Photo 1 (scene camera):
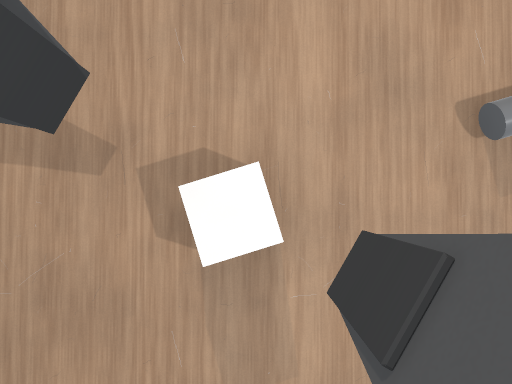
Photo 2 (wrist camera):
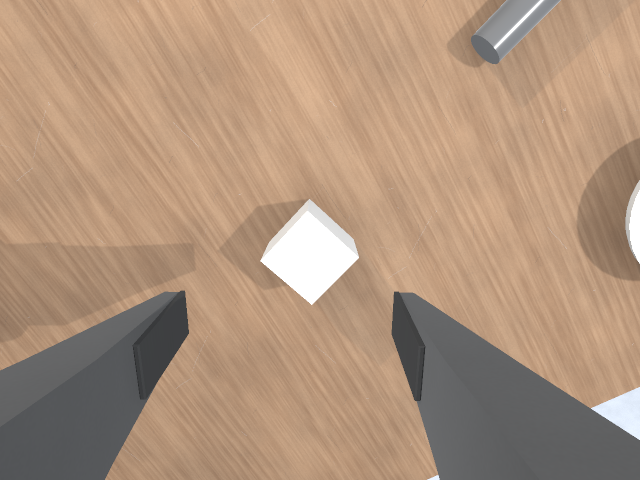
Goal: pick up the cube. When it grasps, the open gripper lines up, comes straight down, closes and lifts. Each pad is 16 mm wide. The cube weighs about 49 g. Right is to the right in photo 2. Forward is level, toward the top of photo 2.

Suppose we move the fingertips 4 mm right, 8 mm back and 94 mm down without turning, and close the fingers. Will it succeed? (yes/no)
yes

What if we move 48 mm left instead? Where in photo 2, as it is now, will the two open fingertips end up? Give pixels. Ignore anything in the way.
(42, 311) and (246, 312)

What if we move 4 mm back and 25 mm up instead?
(159, 364) and (407, 365)

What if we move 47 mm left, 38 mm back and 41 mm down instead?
(120, 348) and (269, 348)
